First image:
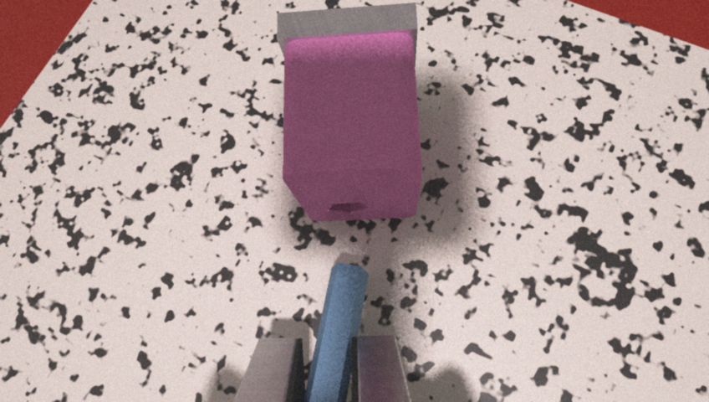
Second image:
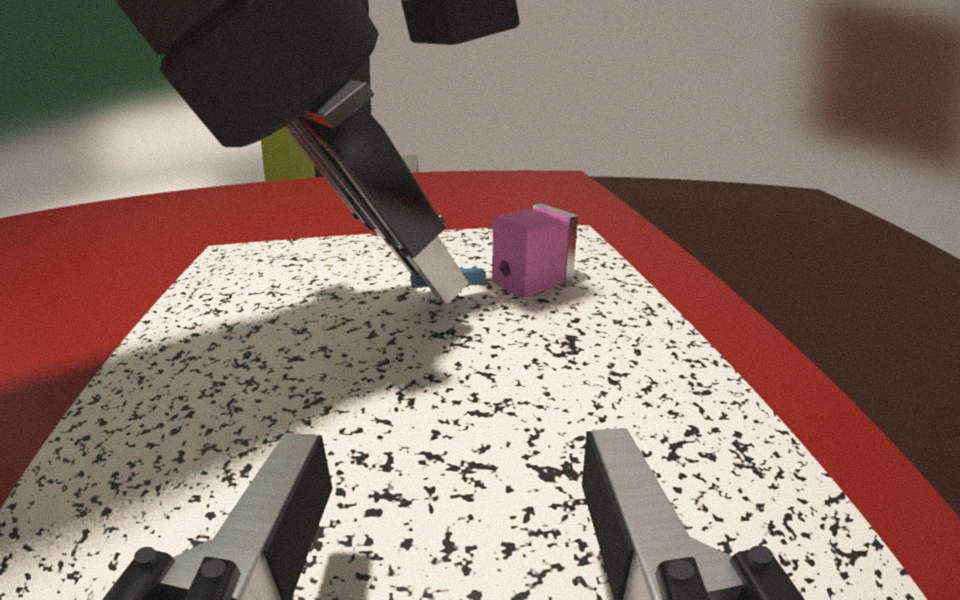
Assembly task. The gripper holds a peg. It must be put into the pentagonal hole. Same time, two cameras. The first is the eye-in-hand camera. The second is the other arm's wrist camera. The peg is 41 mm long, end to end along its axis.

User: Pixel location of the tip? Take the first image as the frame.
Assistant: (350, 269)

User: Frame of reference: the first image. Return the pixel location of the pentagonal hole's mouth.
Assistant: (348, 208)

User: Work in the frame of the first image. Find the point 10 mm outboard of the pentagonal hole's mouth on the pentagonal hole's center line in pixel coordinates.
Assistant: (349, 245)

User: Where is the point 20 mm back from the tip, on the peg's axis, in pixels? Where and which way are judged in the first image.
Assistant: (334, 348)

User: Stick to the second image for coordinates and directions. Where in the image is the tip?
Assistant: (482, 276)

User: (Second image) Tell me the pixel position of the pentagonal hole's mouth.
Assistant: (504, 268)

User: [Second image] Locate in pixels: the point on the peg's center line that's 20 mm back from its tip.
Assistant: (449, 277)

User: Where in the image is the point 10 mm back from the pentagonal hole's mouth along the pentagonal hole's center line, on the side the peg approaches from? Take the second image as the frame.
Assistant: (490, 272)

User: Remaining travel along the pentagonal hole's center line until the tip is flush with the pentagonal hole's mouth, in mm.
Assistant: 15.9 mm

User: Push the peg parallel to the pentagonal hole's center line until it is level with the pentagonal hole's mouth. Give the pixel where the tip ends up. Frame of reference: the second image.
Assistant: (504, 270)

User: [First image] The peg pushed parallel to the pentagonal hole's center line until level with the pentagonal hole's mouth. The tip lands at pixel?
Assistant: (348, 209)

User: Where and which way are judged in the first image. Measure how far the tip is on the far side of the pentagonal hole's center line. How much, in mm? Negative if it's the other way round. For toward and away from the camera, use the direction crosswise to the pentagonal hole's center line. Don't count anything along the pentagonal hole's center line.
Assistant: 1.2

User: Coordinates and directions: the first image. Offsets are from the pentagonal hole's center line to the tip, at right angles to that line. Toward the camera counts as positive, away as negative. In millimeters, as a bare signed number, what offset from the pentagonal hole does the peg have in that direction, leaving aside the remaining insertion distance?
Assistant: -1.2

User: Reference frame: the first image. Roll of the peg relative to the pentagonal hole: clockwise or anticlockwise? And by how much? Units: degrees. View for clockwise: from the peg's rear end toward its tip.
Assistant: 4.3 degrees clockwise

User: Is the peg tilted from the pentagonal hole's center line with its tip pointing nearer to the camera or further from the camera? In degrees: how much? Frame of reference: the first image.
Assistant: 7.3 degrees further

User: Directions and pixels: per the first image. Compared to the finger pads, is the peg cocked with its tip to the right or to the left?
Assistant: right

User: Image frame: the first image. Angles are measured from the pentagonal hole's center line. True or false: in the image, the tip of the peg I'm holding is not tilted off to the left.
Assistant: True

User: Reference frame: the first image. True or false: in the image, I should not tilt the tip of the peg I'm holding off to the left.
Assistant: False
